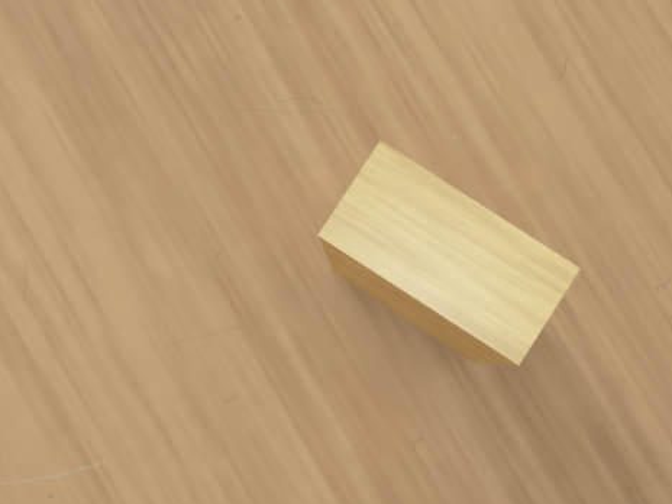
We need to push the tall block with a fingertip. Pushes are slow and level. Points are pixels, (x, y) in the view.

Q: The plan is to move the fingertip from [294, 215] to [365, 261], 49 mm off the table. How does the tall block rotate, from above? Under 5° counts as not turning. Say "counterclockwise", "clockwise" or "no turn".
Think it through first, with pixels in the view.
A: In the view, it goes mostly right.
The center of mass is at [434, 271].
The push's line passes below the center of mass.
Pushing right, below the center of mass, turns it counterclockwise.
Answer: counterclockwise
